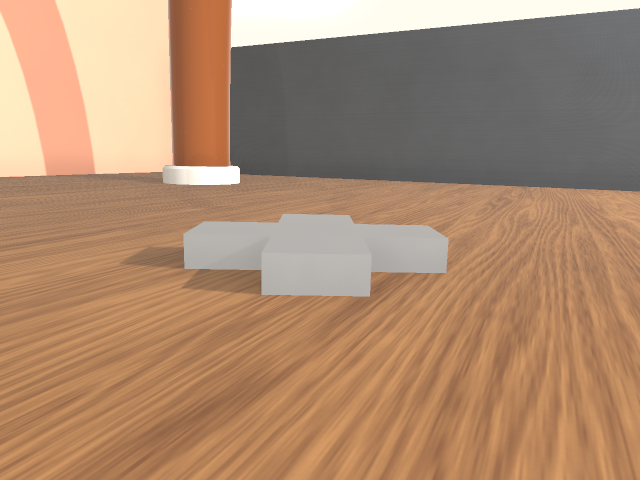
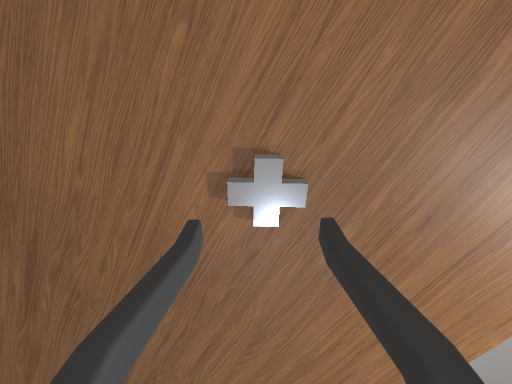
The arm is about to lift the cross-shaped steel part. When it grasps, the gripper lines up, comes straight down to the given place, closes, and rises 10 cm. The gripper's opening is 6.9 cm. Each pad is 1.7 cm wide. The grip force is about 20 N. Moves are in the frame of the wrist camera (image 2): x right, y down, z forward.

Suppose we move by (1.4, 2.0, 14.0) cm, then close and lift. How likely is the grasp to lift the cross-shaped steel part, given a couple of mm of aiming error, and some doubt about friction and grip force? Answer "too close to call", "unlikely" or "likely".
unlikely

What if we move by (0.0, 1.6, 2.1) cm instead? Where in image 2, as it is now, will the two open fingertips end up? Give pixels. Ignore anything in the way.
(208, 249) and (311, 248)

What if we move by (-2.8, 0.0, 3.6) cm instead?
(173, 223) and (268, 222)

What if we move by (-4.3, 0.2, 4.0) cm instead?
(156, 225) and (248, 224)

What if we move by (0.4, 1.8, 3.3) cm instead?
(218, 248) and (314, 247)
